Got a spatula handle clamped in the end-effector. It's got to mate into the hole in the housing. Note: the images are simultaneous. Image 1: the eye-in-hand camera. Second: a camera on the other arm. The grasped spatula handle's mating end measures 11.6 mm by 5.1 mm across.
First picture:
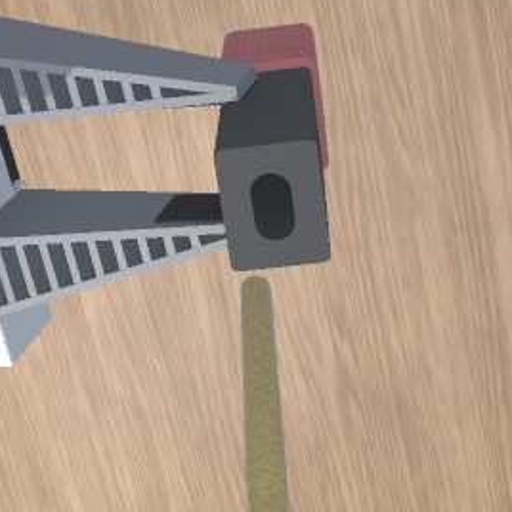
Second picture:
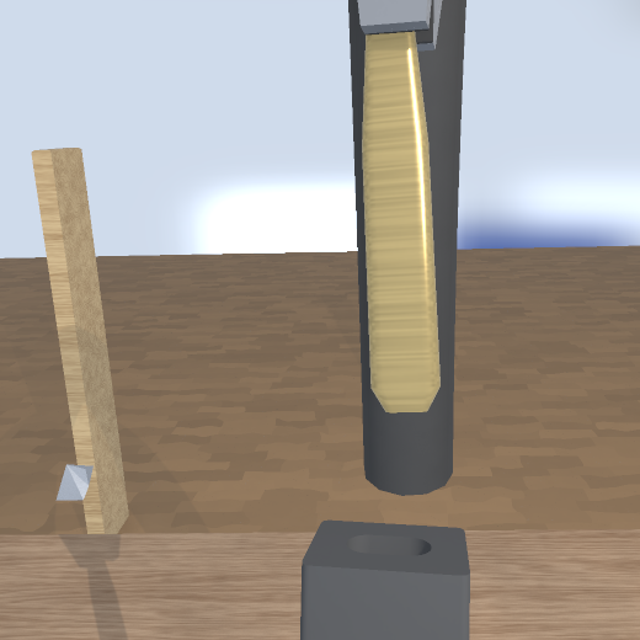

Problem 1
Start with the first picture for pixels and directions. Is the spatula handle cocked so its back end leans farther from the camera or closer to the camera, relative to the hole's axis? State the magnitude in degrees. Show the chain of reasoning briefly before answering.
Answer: If it were straight, the spatula handle would be seen about 35° from end-on
It's seen about 31° from end-on
Its back end leans 35 - 31 = 4° closer to the camera, so its leading end points farther from the camera
Answer: 4° closer
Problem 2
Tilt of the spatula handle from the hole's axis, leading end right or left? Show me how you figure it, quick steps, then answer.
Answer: Leading end at (256, 294)
30 mm back along its center line: (262, 413)
If it were straight, that would be at (250, 427)
The difference has a component of 11.6 px right
At about 7.24 px/mm, that's 11.6 / 7.24 = 1.6 mm
Its back end leans asin(1.6 / 30) = 3° that way, so its leading end points left
Answer: left
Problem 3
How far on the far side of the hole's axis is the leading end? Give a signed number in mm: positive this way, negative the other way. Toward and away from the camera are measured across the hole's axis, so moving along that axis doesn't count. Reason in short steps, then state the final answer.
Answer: The first picture: leading end at (256, 294), hole at (273, 207)
The second picture: leading end at (406, 411), hole at (388, 545)
Let g be the gap along the axis, d the offset away from the first picture's camera, and s the offset to the right in the first picture
s ≈ -2.6 mm
In the first picture it looks 14.3 mm out along the axis: 0.5 g + 0.86 d + 0.01 s = 14.3
In the second picture it looks 20.2 mm out along the axis: 0.93 g - 0.08 d + 0.36 s = 20.2
Solving: g = 23.0 mm, d = 3.3 mm
Answer: 3.3
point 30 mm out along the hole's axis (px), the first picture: (271, 304)
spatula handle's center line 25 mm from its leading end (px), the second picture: (400, 260)
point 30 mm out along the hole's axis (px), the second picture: (392, 366)
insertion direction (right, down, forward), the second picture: [-0.02, 1.00, -0.04]
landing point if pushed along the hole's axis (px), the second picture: (404, 553)
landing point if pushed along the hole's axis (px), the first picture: (258, 221)
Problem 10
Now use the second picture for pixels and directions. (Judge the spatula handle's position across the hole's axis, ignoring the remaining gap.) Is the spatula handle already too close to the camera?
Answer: Yes
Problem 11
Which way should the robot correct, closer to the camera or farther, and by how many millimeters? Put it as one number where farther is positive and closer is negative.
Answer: +3.2 mm
